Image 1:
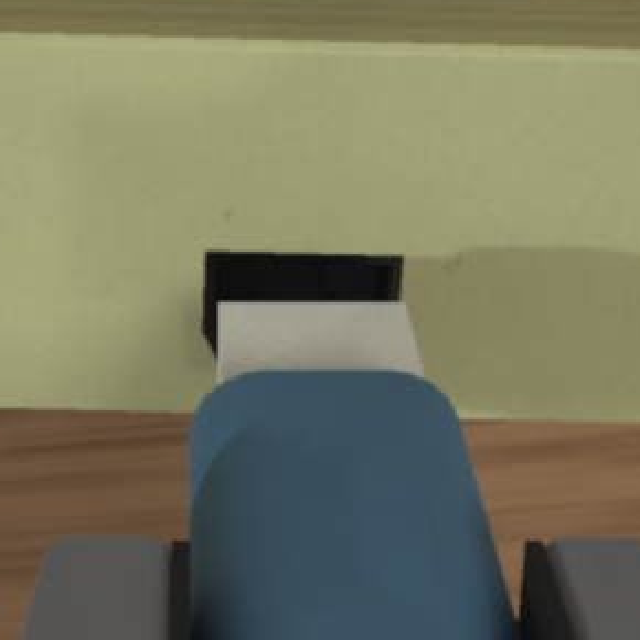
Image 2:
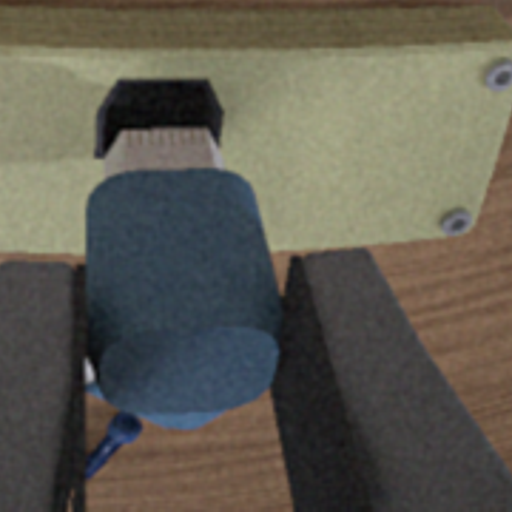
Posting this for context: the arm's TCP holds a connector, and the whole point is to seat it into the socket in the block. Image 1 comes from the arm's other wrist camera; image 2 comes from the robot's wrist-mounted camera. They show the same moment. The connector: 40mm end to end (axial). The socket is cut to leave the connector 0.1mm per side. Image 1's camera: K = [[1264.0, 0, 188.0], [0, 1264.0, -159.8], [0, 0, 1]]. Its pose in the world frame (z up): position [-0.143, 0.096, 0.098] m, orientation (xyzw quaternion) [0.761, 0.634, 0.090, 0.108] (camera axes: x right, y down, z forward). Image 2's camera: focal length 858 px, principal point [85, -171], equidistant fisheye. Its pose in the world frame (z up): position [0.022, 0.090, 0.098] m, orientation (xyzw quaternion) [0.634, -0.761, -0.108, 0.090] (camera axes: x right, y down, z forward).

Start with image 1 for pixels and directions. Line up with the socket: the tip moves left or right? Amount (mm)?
left, 0.4 mm
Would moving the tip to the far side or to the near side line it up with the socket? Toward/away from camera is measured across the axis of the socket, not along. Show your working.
Image 1: tip at [309, 361], socket at [300, 320]
Image 2: tip at [163, 164], socket at [160, 120]
Let g be the gap along the axis, d the offset away from image 1's camera, and s the offset to the right in image 1
s ≈ 0.4 mm
In image 1 it looks 3.7 mm out along the axis: 0.6 g + 0.8 d = 3.7
In image 2 it looks 6.7 mm out along the axis: 0.59 g - 0.81 d - 0.01 s = 6.7
Solving: g = 8.7 mm, d = -1.9 mm
So: far side
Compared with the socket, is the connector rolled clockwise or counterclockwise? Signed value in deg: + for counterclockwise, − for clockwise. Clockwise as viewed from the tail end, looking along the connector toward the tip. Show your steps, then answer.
Across its tip, its midline runs from [218, 361] to [401, 361]
Matched to the socket, that would run from [218, 358] to [401, 363]
So it's rolled about 2° counterclockwise
So: +2
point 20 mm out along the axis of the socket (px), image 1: [319, 467]
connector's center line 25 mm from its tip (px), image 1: [339, 579]
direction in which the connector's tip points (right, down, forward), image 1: [0.00, -0.28, 0.96]
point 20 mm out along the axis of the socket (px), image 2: [170, 202]
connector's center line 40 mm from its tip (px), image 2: [188, 372]
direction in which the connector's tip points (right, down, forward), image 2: [0.00, -0.28, 0.96]
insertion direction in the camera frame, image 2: [0.00, -0.28, 0.96]
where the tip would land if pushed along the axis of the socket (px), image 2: [158, 130]
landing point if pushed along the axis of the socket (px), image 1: [301, 303]
